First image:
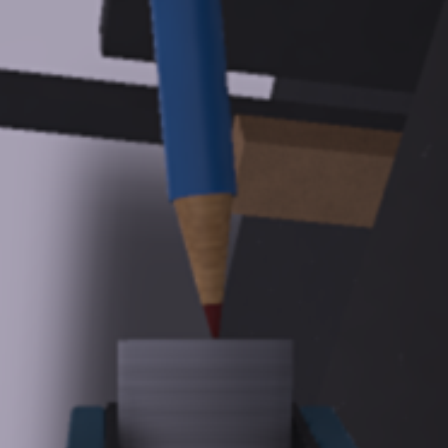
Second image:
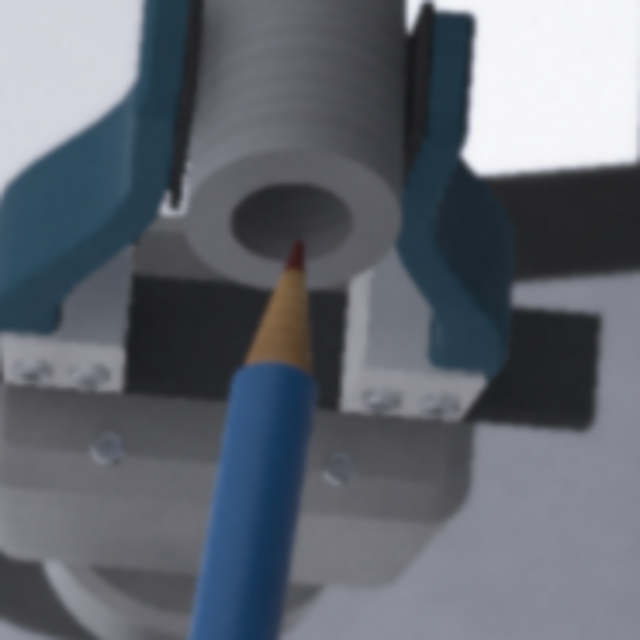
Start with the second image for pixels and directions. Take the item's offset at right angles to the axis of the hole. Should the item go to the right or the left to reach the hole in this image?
The left
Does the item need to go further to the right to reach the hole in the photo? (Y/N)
N
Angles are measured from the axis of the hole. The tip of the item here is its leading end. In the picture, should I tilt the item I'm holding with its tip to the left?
Yes
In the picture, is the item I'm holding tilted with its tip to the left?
No
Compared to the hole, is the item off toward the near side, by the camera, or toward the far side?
Toward the far side, 2.6 mm.
